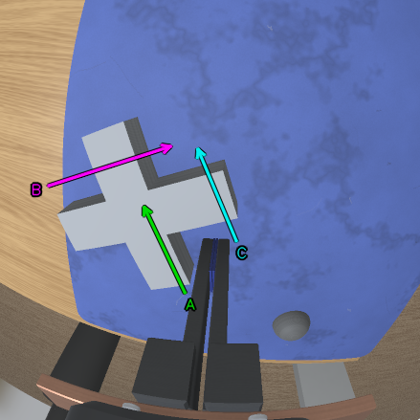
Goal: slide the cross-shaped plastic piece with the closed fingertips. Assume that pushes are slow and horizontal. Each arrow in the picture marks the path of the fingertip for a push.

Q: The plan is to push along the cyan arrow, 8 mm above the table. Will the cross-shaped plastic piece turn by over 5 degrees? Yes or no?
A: Yes
